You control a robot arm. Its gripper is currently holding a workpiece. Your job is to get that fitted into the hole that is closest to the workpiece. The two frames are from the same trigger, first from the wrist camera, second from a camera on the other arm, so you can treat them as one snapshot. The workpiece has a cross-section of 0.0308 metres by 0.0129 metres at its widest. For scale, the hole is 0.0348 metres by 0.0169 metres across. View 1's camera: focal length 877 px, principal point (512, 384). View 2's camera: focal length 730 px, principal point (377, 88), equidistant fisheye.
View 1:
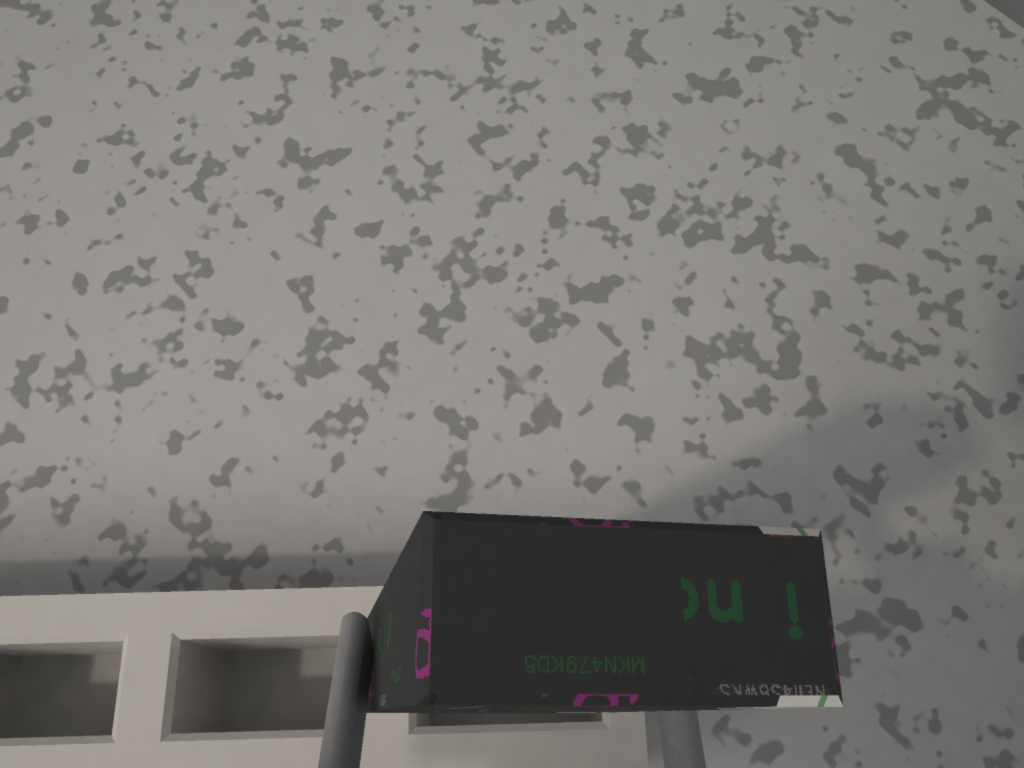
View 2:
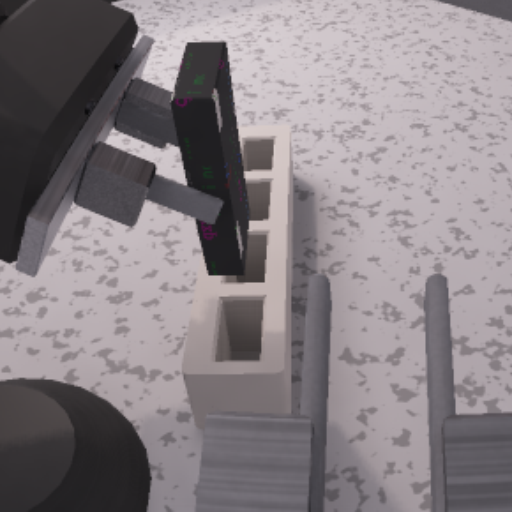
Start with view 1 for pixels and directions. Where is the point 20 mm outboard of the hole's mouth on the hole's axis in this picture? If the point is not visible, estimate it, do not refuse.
(507, 670)
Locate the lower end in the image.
(465, 667)
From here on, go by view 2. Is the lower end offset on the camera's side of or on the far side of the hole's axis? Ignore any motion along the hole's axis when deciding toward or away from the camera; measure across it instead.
far side
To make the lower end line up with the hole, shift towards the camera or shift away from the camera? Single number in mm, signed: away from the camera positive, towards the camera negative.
-6
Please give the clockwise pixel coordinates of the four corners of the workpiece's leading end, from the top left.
(218, 215), (248, 214), (242, 274), (210, 275)
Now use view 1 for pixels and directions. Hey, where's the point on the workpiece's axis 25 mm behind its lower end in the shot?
(497, 657)
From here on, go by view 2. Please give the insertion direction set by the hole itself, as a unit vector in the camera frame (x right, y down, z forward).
[0.00, 0.91, 0.41]
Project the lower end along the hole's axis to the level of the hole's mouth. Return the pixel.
(240, 316)
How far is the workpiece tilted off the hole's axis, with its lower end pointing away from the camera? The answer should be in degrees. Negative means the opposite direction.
+12
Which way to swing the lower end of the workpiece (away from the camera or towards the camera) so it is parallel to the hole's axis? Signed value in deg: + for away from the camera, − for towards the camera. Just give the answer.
-12
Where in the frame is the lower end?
(230, 243)
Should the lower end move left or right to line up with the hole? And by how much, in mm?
1 mm left
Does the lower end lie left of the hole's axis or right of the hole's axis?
right
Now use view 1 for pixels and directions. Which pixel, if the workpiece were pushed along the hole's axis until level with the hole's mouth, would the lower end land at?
(475, 678)
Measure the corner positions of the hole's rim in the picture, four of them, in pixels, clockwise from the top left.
(416, 632), (597, 627), (603, 721), (415, 726)
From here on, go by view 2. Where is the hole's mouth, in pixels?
(239, 327)
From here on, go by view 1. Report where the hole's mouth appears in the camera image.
(508, 676)
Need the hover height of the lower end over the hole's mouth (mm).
36
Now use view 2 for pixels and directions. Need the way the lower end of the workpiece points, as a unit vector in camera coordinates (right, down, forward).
[-0.01, 0.81, 0.59]
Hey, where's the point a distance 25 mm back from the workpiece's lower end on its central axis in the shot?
(220, 195)
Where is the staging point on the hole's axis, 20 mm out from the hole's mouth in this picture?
(234, 287)
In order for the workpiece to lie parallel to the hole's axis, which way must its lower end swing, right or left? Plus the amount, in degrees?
2° left
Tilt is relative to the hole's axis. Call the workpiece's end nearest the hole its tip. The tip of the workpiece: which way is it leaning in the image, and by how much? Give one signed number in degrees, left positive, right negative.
-2°
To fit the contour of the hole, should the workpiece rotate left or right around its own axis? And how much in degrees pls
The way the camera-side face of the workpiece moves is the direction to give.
2° right
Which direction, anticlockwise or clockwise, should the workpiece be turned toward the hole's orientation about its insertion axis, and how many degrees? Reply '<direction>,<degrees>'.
anticlockwise,2
